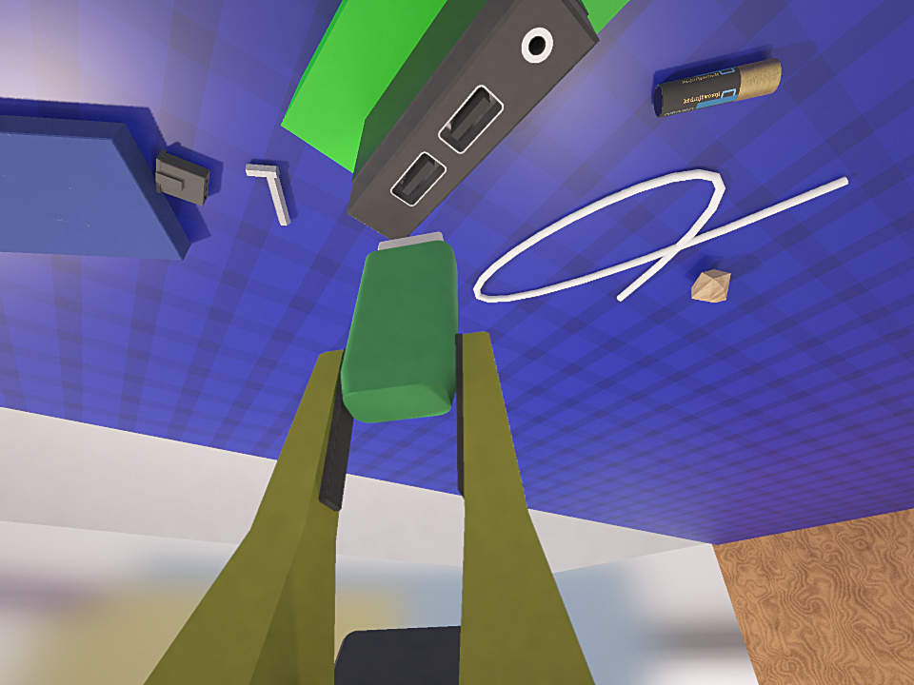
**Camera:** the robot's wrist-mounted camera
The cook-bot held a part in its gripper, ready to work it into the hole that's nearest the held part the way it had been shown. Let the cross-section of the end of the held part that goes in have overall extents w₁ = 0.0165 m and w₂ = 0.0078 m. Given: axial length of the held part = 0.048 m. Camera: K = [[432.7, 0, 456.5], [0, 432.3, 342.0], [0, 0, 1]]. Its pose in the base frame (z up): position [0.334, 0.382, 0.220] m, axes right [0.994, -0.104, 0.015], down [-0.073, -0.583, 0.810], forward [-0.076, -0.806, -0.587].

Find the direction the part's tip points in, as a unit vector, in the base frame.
[-0.01, -0.11, -0.99]

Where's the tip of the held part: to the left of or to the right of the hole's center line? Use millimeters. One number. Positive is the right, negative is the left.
0.0

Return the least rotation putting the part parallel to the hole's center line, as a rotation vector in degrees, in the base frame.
[7, 0, 0]

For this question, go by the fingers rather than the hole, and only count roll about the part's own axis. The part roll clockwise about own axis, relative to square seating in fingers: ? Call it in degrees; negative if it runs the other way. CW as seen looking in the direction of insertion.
0

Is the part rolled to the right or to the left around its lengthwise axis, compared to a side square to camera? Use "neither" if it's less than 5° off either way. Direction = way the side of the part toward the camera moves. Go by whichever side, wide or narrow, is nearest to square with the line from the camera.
Left

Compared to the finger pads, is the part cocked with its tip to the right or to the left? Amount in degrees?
Left, 1°

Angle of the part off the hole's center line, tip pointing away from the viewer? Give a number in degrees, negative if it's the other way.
6

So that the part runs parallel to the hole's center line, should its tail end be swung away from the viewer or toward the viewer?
Away

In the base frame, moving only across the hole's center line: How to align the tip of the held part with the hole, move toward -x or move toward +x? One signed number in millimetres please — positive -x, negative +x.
0.0

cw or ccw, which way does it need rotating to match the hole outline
ccw

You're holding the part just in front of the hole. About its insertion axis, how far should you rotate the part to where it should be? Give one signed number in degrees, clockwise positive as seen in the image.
-38°

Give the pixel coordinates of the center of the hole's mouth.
x=417, y=180

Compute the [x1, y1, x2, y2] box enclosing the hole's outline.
[390, 151, 446, 206]

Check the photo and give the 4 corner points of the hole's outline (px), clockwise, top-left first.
x=424, y=151, x=446, y=168, x=412, y=206, x=390, y=191

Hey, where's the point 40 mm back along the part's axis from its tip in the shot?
x=401, y=369

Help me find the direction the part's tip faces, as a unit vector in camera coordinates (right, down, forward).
[-0.01, -0.74, 0.67]

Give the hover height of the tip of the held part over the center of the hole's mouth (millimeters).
29.9 mm

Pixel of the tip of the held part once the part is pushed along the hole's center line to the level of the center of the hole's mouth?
x=417, y=180

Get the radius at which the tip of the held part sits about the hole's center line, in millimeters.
0.0 mm
